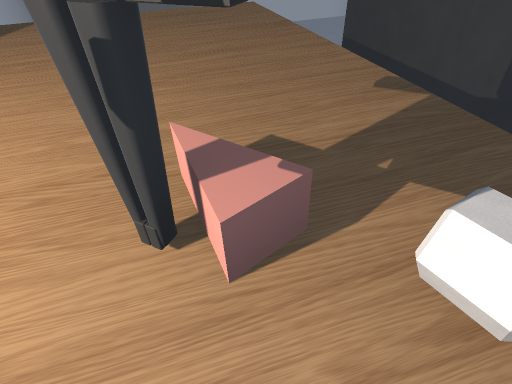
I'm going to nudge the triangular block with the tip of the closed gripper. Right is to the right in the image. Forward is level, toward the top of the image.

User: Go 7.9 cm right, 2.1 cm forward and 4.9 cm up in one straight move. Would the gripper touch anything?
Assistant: Yes
